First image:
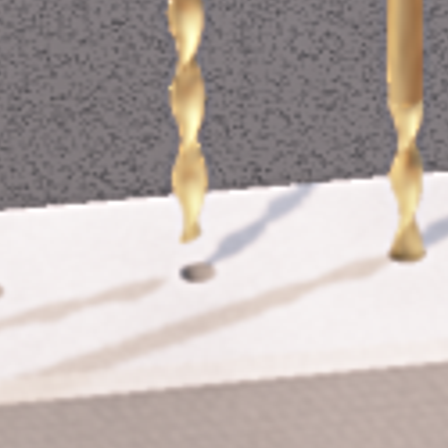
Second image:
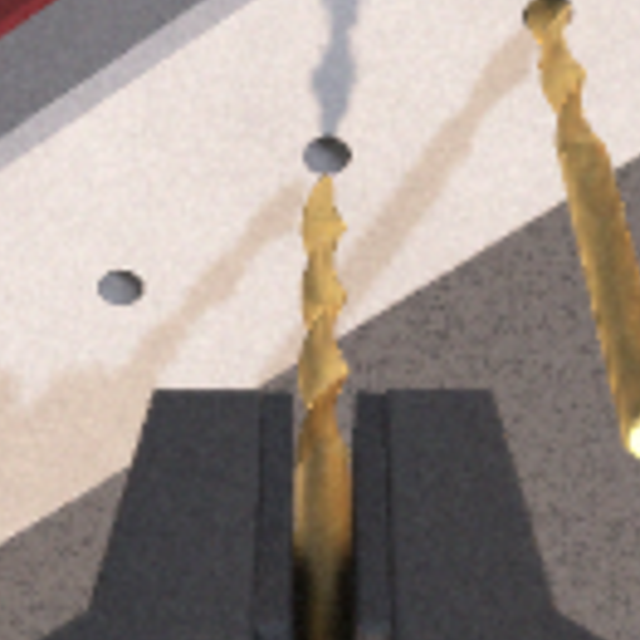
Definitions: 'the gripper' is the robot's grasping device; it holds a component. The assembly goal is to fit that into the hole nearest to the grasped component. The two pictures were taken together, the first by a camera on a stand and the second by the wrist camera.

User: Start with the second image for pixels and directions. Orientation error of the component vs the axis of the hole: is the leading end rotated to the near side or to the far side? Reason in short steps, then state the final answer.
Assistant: Leading end at (324, 194)
30 mm back along its center line: (323, 454)
If it were straight, that would be at (348, 494)
The difference has a component of 38.6 px to the near side
At about 11.38 px/mm, that's 38.6 / 11.38 = 3.4 mm
Its rear end leans asin(3.4 / 30) = 7° that way, so its leading end points to the far side
Answer: Far side
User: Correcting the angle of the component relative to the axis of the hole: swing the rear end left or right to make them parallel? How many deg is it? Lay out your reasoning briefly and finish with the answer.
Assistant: Leading end at (324, 194)
30 mm back along its center line: (323, 454)
If it were straight, that would be at (348, 494)
The difference has a component of 21.5 px left
At about 15.86 px/mm, that's 21.5 / 15.86 = 1.4 mm
Its rear end leans asin(1.4 / 30) = 3° that way, so its leading end points right
Answer: Right, 3 deg
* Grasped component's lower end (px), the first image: (190, 237)
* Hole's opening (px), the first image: (197, 272)
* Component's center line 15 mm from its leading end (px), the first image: (187, 93)
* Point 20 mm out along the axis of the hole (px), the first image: (190, 93)
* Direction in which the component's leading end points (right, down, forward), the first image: [0.00, 0.95, 0.31]
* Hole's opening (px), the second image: (326, 155)
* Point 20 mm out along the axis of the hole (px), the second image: (341, 335)
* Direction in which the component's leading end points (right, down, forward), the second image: [-0.01, -0.44, 0.90]
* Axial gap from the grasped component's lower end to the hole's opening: 4.2 mm
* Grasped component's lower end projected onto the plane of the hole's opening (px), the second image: (321, 159)
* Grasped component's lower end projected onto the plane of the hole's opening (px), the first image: (192, 273)
